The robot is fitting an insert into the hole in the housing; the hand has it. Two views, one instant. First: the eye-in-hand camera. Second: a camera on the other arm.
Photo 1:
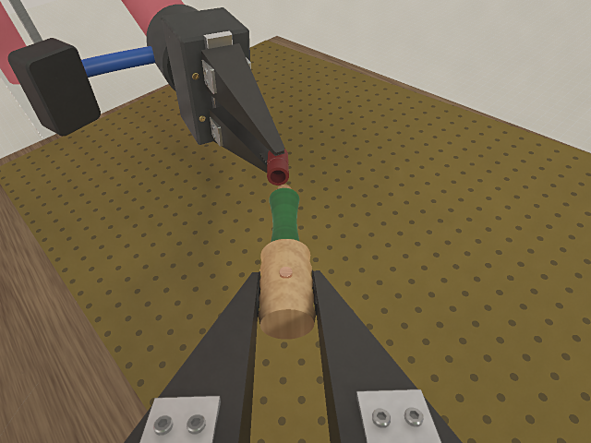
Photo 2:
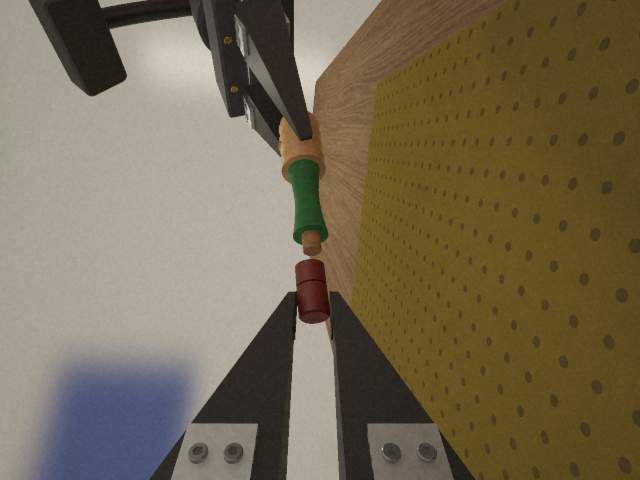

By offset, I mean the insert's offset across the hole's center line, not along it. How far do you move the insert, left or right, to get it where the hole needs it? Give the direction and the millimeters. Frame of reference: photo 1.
3 mm left
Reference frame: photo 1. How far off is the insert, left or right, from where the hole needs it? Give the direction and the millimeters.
3 mm right
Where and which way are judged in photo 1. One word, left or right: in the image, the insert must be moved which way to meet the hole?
left
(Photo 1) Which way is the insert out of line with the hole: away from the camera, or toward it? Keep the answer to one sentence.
It is out of line away from the camera.
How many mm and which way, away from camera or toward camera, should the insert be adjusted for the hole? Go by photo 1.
2 mm toward the camera.
